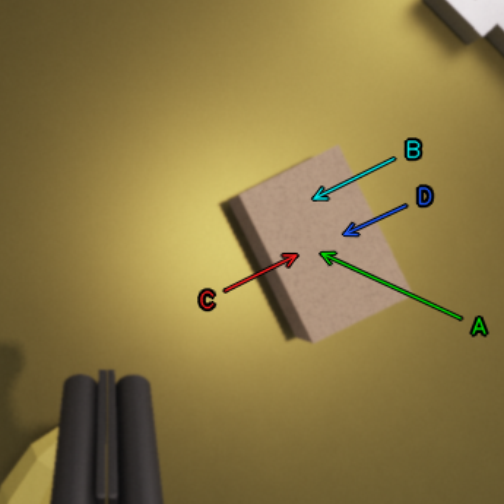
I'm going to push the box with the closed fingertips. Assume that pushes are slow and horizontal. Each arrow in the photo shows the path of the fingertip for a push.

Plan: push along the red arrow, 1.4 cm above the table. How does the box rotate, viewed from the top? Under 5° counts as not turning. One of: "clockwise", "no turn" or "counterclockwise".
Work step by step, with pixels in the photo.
The push goes from [225, 290] to [296, 255].
In the photo, it goes mostly right.
The center of mass is at [316, 245].
The push's line passes through the center of mass.
Pushing right, through the center of mass, slides it with almost no turn.
Answer: no turn
